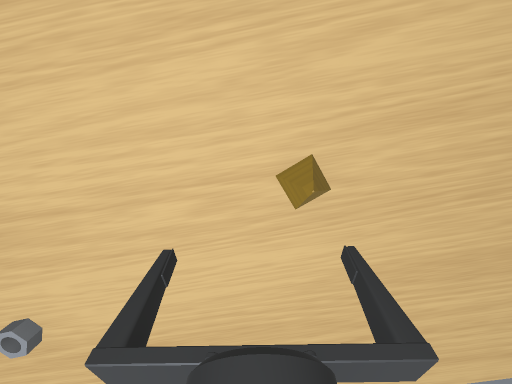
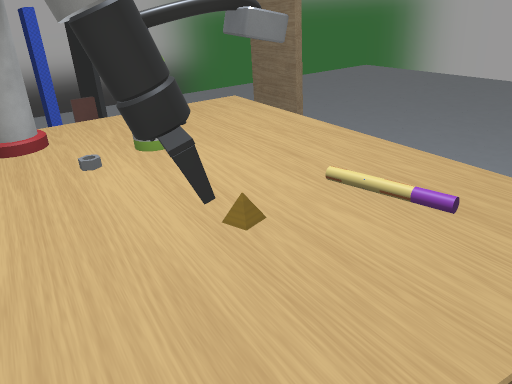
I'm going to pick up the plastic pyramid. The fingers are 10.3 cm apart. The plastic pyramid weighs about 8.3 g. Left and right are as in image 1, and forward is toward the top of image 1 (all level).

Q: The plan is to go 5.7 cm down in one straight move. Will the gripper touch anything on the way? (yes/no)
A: yes
